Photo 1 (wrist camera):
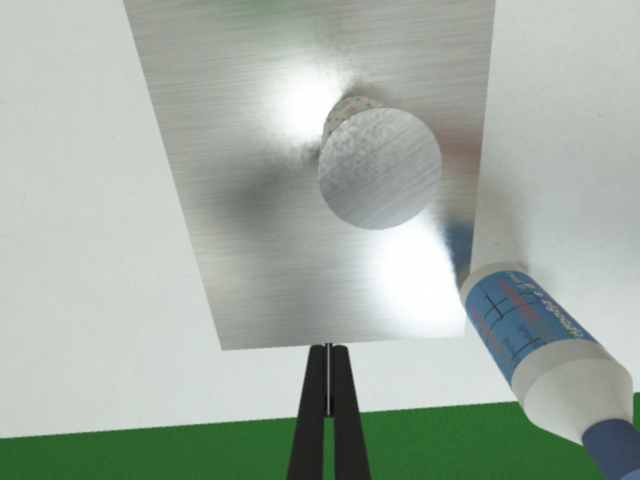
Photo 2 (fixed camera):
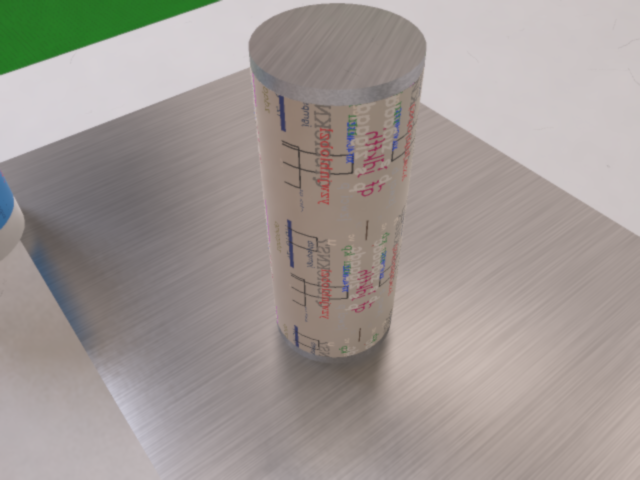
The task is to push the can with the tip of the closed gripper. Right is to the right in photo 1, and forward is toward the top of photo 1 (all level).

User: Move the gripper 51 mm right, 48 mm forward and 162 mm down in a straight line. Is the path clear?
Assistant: No
